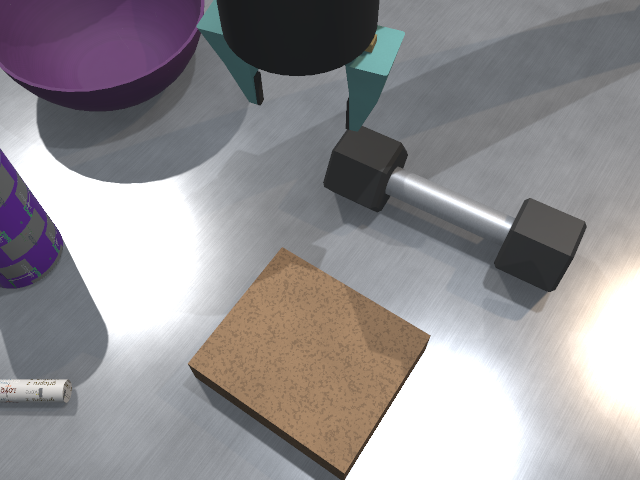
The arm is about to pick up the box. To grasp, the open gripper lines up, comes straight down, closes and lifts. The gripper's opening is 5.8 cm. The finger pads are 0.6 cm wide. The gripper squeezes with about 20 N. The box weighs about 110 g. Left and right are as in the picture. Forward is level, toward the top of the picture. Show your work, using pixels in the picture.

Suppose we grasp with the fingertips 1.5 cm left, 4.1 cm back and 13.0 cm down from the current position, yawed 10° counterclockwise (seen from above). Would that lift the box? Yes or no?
Open fingertips: (254, 260) and (326, 270)
Their height above the table: 0.7 cm
Way in: clear.
The fingers overlap it by 2.3 cm from their tips.
They only catch its edge, so the first finger pushes it aside.
Answer: No
